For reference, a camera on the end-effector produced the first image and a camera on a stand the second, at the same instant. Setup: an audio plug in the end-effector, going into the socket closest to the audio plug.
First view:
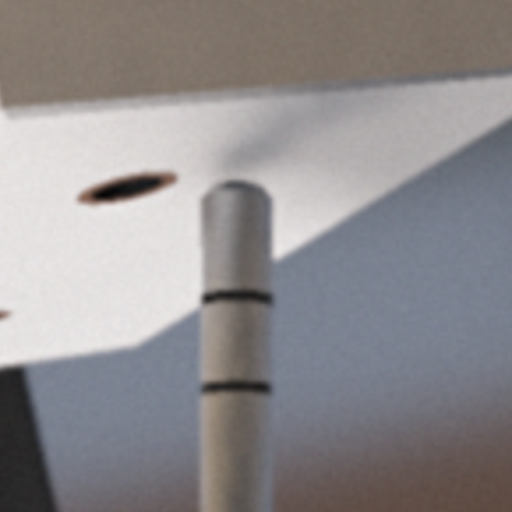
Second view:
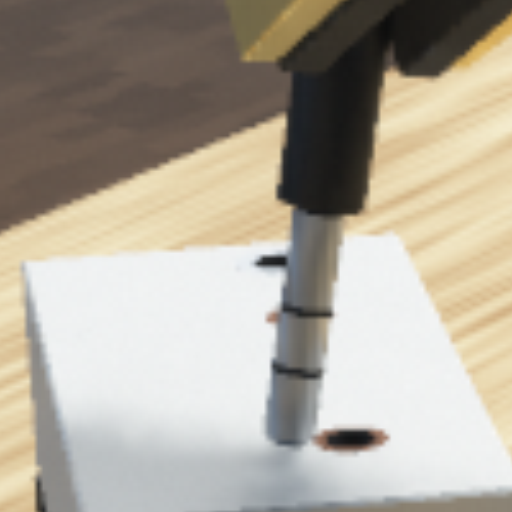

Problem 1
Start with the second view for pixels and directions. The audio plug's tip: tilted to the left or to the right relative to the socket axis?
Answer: Left
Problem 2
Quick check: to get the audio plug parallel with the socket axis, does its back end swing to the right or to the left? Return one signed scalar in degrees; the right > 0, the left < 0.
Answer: -11
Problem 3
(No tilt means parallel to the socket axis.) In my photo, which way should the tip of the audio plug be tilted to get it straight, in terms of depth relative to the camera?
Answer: Away from the camera
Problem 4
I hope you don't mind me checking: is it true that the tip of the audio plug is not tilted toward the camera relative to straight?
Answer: No
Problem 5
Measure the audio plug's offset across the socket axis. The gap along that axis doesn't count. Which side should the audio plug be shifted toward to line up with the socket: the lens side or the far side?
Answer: the far side
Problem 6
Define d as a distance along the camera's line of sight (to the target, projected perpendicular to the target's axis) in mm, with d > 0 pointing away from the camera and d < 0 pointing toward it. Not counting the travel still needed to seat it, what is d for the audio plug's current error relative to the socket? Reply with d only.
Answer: -5
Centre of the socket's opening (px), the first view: (127, 188)
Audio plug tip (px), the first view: (236, 186)
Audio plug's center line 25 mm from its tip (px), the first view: (236, 483)
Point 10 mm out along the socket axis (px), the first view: (152, 306)
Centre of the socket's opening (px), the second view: (350, 439)
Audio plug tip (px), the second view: (287, 442)
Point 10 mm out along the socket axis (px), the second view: (346, 363)
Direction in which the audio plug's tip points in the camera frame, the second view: [-0.17, 0.95, 0.26]
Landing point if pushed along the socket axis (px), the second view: (288, 457)
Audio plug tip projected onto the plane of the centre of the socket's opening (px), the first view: (231, 163)
